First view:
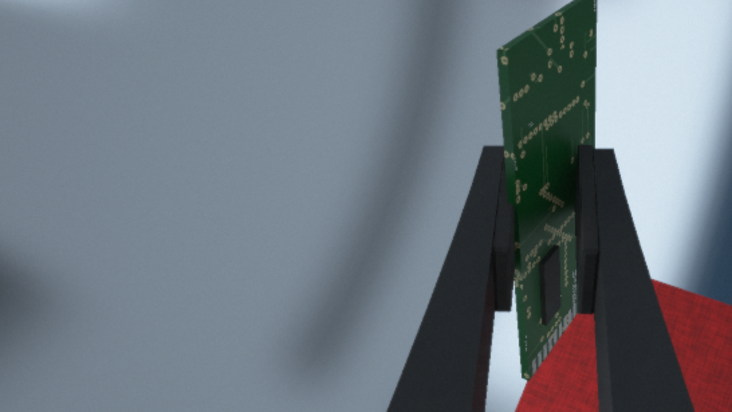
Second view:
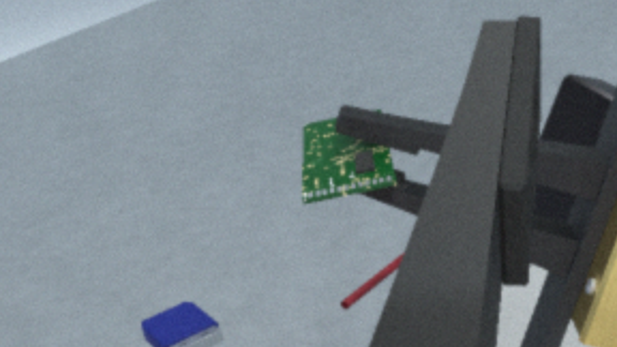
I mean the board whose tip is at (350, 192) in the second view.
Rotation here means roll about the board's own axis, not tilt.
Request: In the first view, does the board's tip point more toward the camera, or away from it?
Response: away
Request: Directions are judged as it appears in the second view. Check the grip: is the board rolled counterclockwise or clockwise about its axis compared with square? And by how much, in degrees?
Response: counterclockwise, 28 degrees
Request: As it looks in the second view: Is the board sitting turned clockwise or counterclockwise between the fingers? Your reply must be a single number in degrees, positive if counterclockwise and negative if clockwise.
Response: 28
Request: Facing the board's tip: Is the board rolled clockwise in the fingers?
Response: no
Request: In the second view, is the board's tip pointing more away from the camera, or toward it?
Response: toward
